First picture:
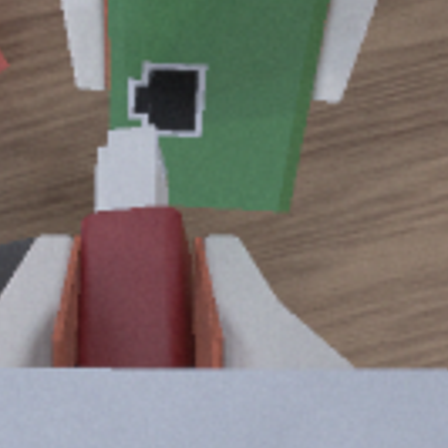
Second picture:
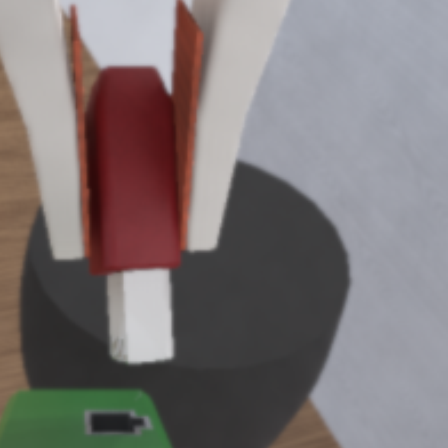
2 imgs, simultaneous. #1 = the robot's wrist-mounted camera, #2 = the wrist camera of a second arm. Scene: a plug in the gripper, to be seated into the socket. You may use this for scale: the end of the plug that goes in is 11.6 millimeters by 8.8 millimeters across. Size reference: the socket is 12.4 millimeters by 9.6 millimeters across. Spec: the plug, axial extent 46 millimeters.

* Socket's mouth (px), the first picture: (172, 101)
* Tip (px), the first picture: (138, 152)
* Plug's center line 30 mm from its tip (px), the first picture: (138, 338)
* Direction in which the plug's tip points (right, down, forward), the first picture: [0.01, -0.79, 0.62]
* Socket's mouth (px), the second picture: (111, 422)
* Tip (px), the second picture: (137, 359)
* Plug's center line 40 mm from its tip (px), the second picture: (125, 116)
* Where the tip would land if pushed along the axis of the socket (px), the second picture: (136, 421)
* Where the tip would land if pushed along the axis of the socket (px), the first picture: (143, 101)
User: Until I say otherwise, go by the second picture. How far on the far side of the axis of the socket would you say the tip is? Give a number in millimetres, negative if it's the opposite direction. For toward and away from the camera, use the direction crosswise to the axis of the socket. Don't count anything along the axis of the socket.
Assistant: 1
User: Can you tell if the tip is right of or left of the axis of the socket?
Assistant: Right
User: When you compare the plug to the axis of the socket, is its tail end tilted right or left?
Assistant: Left
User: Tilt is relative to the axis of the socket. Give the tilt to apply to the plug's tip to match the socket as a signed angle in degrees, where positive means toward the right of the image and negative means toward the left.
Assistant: -4°
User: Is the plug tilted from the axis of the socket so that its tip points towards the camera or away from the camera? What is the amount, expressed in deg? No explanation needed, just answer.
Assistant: Towards, 6°
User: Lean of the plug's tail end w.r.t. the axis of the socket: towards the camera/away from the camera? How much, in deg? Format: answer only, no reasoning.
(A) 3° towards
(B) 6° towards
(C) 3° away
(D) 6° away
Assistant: D
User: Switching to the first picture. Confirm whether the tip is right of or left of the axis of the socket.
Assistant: Left
